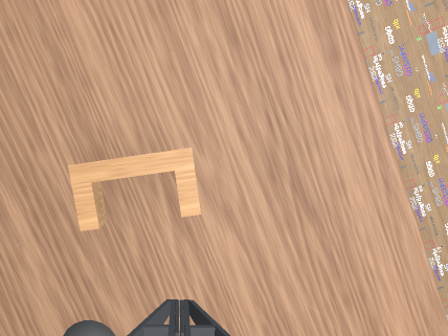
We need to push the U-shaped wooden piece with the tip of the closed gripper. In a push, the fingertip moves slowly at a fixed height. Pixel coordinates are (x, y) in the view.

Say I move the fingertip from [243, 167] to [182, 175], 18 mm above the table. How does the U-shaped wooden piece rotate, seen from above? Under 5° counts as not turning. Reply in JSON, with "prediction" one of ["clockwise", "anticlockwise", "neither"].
{"prediction": "neither"}
